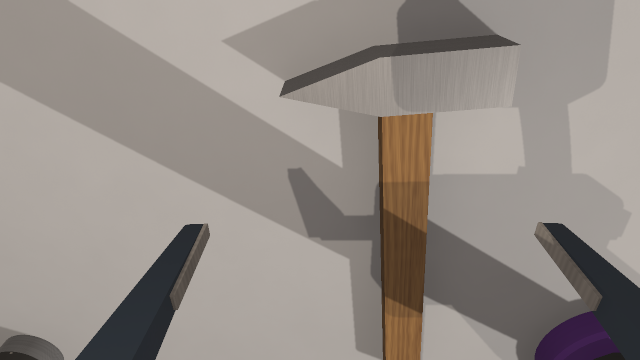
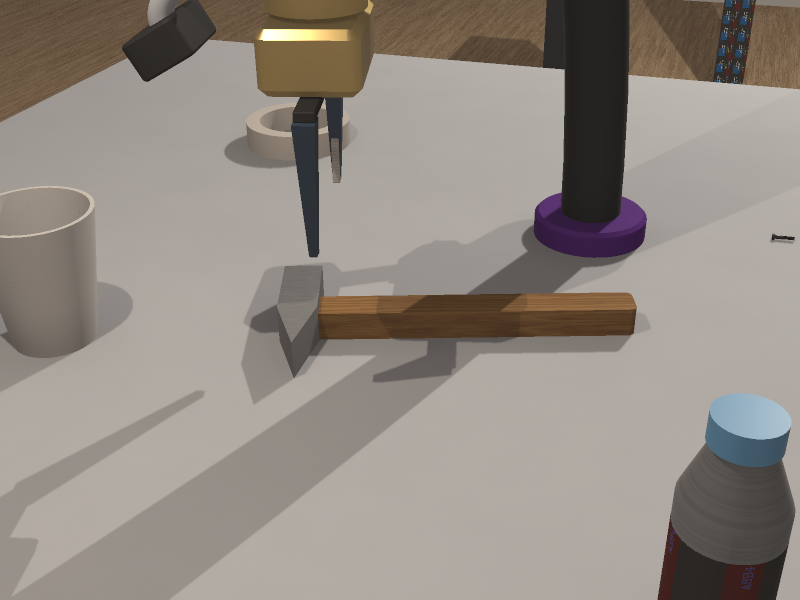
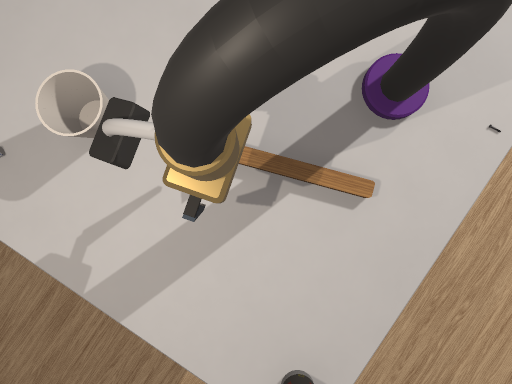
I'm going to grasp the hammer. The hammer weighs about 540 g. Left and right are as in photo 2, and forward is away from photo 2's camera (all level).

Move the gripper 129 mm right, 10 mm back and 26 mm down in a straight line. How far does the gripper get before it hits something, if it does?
All the way
